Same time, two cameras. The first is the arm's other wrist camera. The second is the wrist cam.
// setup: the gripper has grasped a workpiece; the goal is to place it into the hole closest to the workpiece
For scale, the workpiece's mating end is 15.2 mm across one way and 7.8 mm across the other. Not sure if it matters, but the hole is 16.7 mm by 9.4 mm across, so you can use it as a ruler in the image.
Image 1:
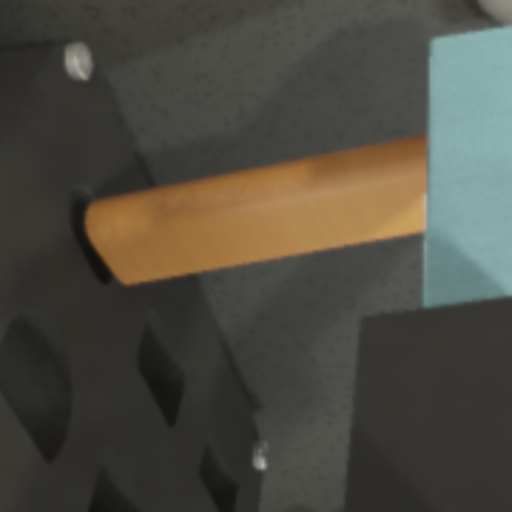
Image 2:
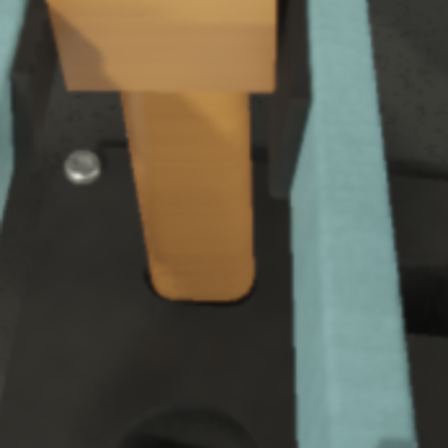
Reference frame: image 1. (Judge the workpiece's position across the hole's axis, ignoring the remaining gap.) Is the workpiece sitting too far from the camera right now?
No
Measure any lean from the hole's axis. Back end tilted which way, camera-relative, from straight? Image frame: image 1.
Toward the camera.
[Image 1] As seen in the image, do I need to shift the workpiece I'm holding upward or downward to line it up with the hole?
upward
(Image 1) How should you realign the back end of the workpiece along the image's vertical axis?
Tilt it down
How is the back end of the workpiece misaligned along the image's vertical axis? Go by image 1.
Tilted up
